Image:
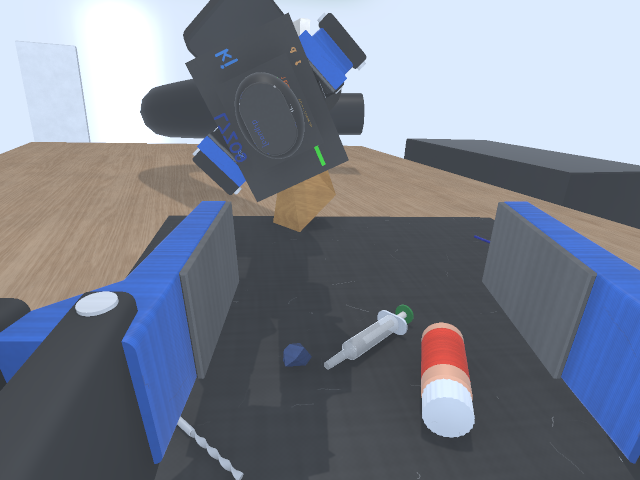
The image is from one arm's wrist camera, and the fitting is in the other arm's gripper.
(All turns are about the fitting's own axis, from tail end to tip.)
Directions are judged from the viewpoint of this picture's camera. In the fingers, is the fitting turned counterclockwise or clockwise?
Clockwise
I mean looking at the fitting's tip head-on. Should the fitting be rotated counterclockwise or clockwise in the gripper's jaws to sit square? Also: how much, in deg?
Counterclockwise, 20 degrees
